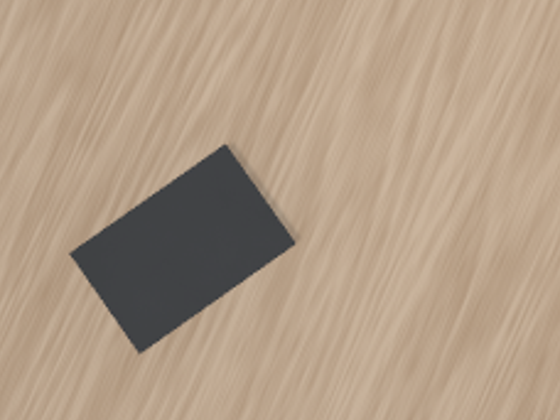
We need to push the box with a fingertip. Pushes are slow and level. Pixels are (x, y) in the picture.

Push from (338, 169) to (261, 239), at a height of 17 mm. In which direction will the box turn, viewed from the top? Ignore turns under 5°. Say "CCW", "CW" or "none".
CW
